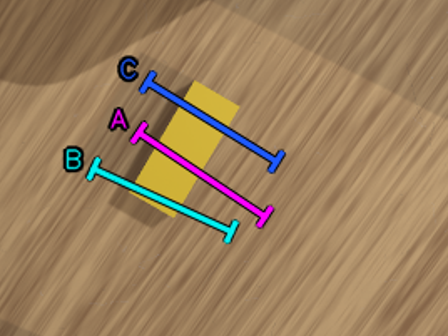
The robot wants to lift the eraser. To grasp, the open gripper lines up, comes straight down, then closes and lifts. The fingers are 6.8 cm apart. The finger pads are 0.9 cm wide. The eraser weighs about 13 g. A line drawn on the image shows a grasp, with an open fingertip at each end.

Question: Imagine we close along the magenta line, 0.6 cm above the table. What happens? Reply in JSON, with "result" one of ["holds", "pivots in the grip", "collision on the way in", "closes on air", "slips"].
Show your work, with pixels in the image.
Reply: Open fingertips: [139, 132] and [264, 216]
Way in: clear.
The fingers overlap it by 0.6 cm from their tips.
Width at the pads: 2.3 cm
Once gripped, the pads press on it about 5° from head-on.
Weight: about 13 g
Center of mass: [184, 148], 0.6 cm horizontally from the middle of where it's gripped
The pads can hold that.
Answer: {"result": "holds"}
